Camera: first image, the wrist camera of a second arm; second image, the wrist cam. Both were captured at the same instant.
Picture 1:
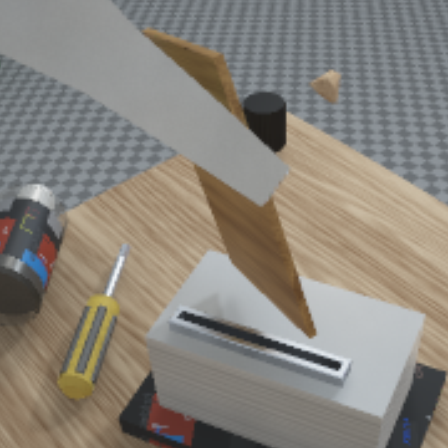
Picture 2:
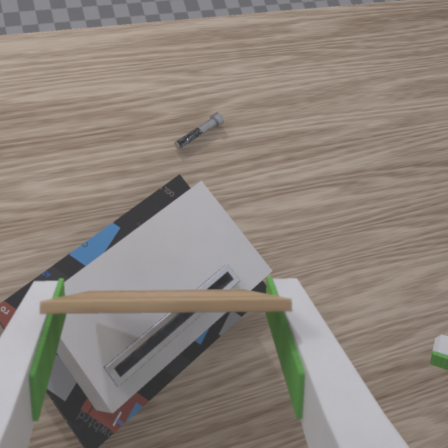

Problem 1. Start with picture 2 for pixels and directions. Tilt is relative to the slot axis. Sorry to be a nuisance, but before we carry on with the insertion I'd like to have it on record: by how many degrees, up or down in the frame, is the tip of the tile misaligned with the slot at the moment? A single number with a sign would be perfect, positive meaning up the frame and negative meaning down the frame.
+3°
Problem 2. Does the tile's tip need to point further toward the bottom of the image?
Yes
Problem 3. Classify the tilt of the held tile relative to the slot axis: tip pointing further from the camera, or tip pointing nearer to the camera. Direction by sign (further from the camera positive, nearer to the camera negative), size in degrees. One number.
17
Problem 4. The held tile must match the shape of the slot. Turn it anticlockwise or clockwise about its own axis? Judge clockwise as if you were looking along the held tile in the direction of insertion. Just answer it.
anticlockwise
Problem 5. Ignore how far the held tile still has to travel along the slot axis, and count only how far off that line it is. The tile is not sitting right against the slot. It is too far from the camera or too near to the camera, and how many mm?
Too near to the camera, by 3 mm.
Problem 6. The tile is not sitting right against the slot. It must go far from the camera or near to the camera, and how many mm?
Far from the camera, by 3 mm.
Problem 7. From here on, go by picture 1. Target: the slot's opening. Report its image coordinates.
(257, 339)
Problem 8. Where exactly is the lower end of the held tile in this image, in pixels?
(270, 296)
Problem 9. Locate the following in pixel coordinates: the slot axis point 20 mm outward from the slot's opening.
(256, 298)
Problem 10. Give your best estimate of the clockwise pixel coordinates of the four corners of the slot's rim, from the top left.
(182, 310), (343, 362), (338, 371), (176, 318)
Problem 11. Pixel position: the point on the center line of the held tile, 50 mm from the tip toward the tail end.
(225, 170)
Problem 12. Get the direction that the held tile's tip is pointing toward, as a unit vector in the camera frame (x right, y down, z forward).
[0.29, 0.74, 0.61]
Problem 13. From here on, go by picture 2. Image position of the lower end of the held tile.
(165, 293)
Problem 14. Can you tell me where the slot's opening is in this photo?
(177, 321)
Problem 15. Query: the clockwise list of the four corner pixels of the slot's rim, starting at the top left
(113, 368), (227, 271), (234, 279), (120, 377)
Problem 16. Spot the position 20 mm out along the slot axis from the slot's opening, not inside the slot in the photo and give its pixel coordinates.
(191, 315)
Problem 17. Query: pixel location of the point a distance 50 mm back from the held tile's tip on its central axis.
(165, 298)
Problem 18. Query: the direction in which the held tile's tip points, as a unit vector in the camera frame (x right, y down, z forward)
[0.01, 0.24, 0.97]
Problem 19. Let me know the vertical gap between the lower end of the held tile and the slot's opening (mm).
10 mm
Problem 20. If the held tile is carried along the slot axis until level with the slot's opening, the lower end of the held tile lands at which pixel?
(159, 297)
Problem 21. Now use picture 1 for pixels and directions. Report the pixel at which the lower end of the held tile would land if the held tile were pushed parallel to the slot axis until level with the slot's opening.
(271, 316)
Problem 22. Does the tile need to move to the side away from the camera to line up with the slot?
No
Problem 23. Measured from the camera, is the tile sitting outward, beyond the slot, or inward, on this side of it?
Outward
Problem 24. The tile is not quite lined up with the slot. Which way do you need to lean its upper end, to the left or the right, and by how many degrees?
To the right, 15°
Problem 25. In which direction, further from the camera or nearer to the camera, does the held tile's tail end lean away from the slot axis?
further
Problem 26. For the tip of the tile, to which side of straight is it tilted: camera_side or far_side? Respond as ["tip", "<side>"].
["tip", "camera_side"]
